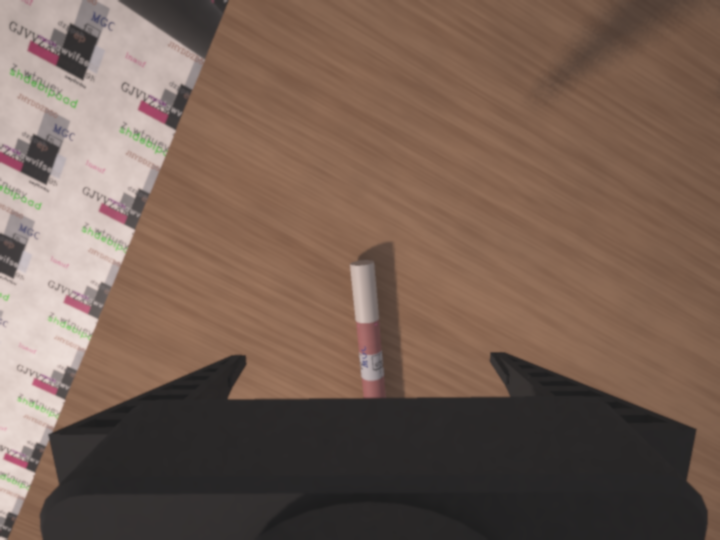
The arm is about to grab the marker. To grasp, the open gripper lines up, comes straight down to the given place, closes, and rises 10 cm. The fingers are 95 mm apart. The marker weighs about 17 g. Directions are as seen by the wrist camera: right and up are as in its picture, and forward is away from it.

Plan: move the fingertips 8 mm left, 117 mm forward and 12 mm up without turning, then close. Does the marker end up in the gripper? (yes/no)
no
